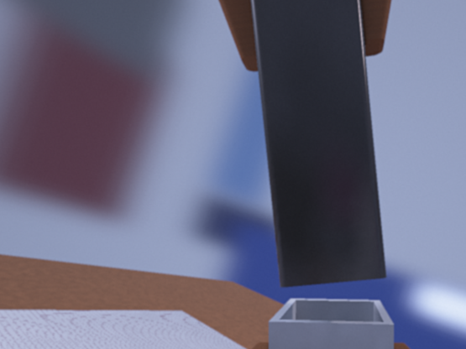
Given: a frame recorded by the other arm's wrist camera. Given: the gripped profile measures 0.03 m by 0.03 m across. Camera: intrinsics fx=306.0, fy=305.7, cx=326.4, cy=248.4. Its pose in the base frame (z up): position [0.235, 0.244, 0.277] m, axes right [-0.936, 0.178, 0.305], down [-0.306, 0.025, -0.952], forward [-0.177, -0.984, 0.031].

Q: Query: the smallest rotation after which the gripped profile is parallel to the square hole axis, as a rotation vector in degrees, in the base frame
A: [-1, -6, 0]
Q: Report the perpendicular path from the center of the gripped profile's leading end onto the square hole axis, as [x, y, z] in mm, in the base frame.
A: [-0.8, -6.2, 0.3]
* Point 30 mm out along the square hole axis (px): (333, 221)
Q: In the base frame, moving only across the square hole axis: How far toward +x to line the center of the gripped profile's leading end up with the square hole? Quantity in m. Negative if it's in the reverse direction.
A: -0.001
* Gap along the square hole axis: 0.012 m
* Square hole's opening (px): (333, 309)
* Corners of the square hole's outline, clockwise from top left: (295, 299), (373, 301), (383, 322), (279, 319)
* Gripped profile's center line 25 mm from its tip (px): (326, 199)
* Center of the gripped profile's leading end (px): (334, 276)
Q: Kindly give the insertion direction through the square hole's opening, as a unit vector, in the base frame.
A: [-0.30, 0.00, -0.95]
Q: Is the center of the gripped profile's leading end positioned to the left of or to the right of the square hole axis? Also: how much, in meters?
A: 0.000 m
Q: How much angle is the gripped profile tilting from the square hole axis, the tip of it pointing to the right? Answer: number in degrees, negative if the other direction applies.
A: 6
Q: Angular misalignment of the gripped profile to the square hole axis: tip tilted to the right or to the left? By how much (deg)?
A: 6 degrees right
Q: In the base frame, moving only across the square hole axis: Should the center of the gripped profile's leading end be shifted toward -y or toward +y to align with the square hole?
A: -y
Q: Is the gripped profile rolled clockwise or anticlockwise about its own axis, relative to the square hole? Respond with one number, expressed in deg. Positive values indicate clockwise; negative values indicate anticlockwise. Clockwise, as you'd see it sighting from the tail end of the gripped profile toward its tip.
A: 0
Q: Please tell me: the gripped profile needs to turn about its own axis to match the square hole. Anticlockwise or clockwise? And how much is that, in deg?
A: 0 degrees
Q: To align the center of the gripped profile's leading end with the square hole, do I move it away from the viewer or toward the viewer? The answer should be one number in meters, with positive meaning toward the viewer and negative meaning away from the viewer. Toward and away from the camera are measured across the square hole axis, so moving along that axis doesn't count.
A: -0.006
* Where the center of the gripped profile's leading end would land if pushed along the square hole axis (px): (334, 313)
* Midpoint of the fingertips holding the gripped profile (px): (313, 57)
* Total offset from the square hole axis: 0.006 m
